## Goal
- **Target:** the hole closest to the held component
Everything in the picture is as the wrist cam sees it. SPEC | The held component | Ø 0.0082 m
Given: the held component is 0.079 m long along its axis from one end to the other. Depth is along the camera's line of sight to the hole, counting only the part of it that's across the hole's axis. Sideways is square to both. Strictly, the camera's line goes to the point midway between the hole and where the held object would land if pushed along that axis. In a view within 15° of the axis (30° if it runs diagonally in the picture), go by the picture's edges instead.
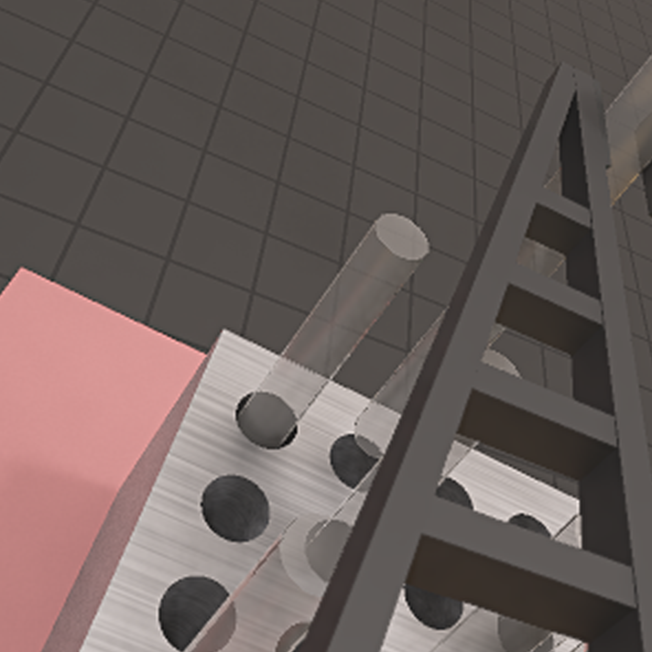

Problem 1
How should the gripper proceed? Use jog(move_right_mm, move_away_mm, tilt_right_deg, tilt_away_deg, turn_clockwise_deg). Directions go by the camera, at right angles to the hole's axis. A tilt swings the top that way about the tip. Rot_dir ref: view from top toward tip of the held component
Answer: jog(0.6, 0.3, 0, 0, 0)
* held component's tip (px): (375, 437)
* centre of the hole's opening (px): (359, 462)
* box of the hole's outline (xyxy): [329, 434, 387, 492]
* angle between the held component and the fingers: 91.7°
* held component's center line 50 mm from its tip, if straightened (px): (553, 224)
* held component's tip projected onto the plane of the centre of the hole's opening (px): (355, 461)
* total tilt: 0.1°
